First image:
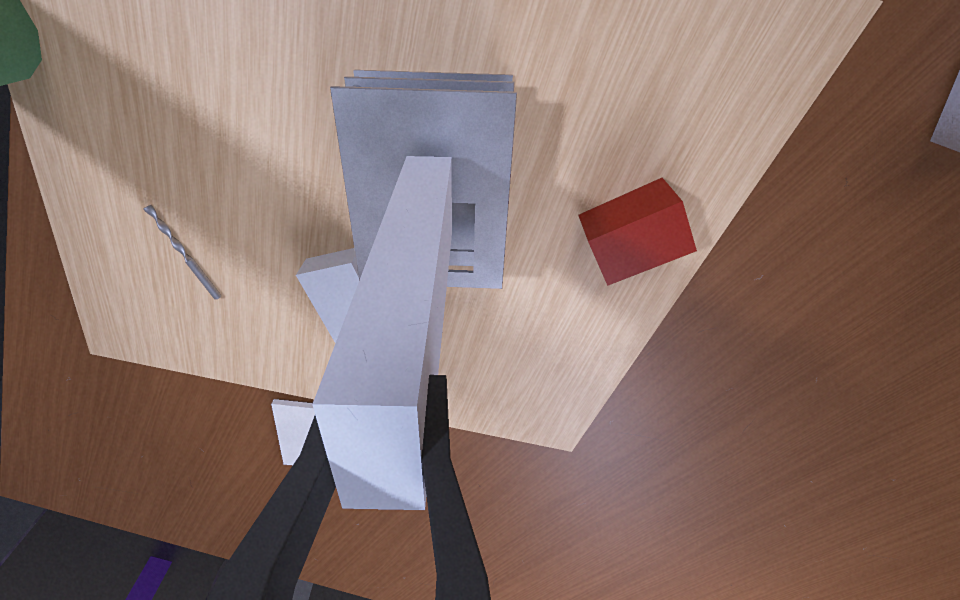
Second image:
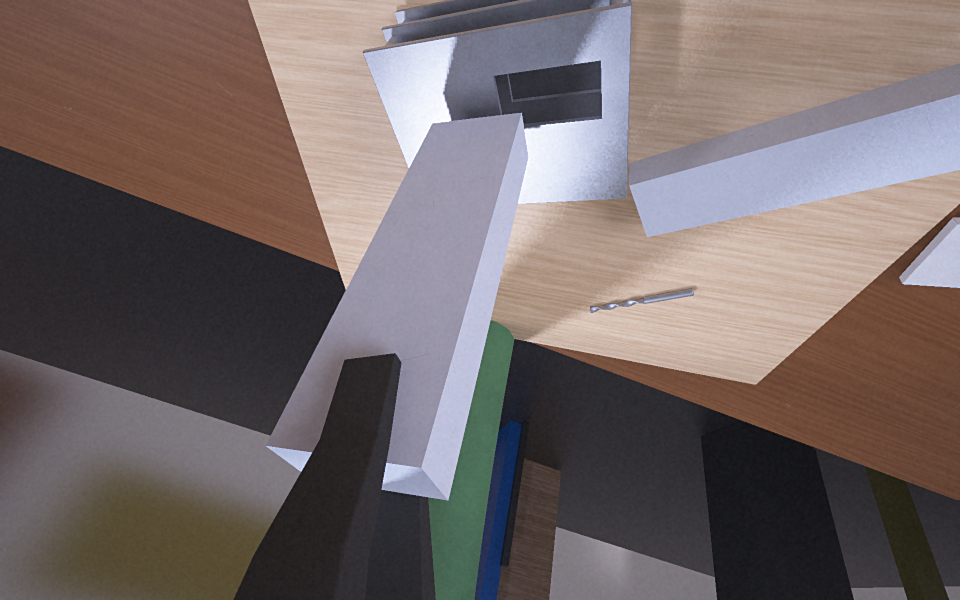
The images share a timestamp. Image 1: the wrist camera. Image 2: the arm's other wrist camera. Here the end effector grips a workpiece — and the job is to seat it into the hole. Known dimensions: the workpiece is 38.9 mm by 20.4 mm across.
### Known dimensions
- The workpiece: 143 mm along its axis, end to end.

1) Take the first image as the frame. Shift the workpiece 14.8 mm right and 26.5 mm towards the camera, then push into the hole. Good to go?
Not yet. That move goes the wrong way. Shift the workpiece 14.8 mm right and 26.5 mm away from the camera. Then slide it straight in.
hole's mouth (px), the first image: (452, 239)
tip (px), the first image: (430, 196)
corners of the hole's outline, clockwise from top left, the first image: (429, 201), (475, 203), (473, 272), (431, 271)
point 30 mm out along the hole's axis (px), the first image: (448, 269)
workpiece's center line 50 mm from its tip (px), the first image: (419, 249)
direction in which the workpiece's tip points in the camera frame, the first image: [0.01, -0.59, 0.81]
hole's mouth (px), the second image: (548, 97)
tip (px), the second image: (480, 140)
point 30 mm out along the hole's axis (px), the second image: (539, 138)
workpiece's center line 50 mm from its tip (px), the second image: (453, 215)
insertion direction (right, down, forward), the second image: [0.21, -0.77, 0.60]
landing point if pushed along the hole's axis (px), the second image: (485, 126)
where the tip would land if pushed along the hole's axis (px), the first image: (432, 187)
